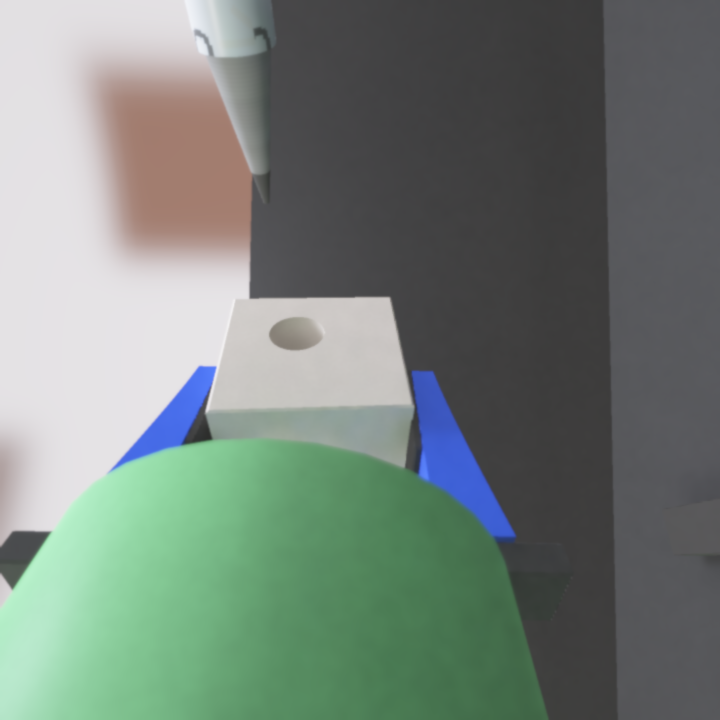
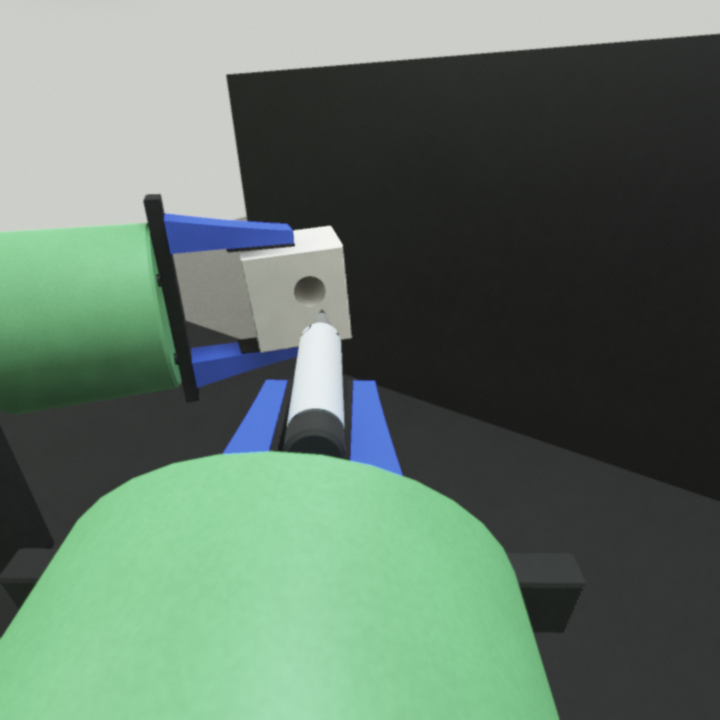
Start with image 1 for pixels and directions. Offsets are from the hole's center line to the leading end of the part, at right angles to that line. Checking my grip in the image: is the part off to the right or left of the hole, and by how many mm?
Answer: Left, 4.2 mm
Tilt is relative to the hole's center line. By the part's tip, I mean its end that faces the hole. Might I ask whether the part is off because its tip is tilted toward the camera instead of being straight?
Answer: No
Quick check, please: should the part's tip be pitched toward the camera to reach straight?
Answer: Yes
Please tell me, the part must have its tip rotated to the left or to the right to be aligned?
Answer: To the left.
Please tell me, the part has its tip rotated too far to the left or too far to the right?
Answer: Too far to the right.
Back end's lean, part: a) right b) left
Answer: b
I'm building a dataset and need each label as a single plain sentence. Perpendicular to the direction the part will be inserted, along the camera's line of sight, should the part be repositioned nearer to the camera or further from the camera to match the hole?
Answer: It should be repositioned nearer to the camera.
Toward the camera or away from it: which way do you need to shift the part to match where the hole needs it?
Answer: Toward
